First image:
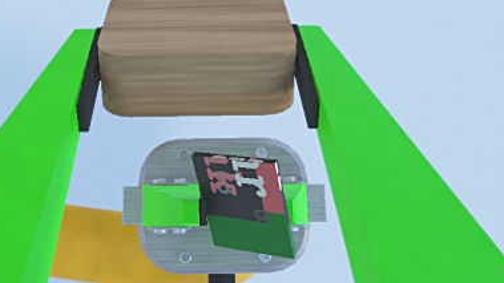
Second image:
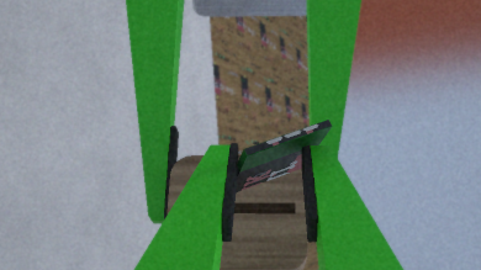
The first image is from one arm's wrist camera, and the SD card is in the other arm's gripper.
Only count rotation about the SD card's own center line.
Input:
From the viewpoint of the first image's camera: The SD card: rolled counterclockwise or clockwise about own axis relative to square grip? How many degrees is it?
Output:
clockwise, 24°

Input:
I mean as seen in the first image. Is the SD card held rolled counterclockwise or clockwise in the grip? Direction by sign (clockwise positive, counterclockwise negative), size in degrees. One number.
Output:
24

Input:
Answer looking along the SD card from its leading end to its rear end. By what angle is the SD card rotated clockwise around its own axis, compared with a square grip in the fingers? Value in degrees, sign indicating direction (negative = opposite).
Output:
24

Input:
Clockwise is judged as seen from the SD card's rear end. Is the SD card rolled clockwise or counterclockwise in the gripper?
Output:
counterclockwise
